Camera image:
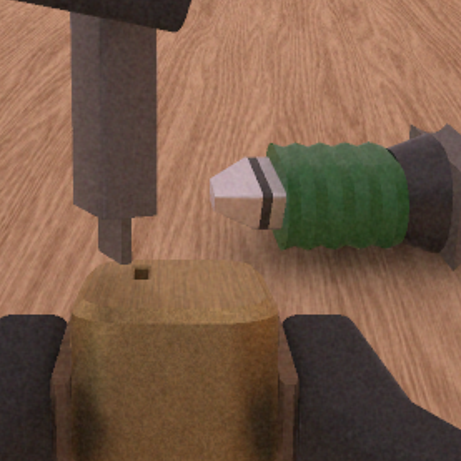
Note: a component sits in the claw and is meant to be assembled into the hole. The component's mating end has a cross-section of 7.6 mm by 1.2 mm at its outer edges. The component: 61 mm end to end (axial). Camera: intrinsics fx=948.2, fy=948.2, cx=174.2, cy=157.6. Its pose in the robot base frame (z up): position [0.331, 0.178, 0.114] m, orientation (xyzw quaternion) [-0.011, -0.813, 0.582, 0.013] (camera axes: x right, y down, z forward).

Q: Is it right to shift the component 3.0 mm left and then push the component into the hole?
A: Not yet. That move goes the wrong way. Tilt the component's rear end 4 degrees away from the camera, pivoting on its tip. Twist it 24 degrees clockwise, as seen from its rear end. Move the component 3.0 mm right. Then guide it straight in.
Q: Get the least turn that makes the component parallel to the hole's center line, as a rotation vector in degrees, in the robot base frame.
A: [4, 0, 0]
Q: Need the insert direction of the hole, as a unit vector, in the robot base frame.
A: [0.00, 0.26, -0.97]
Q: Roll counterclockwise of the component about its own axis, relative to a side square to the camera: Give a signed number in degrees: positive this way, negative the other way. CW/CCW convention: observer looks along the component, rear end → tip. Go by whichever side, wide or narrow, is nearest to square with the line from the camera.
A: 20
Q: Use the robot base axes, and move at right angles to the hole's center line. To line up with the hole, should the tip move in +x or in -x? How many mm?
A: -x, 3.0 mm
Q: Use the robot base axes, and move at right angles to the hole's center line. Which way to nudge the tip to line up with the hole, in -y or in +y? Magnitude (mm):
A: +y, 0.1 mm
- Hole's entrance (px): (140, 272)
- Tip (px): (114, 257)
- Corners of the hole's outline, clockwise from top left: (134, 265), (149, 265), (147, 278), (131, 278)
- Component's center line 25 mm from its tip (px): (112, 38)
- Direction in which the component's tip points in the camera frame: [0.00, 0.99, 0.14]
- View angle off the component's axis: 76 degrees
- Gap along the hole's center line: 1.7 mm
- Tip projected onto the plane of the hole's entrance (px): (114, 272)
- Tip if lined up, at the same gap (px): (140, 257)
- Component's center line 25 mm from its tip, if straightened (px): (113, 38)
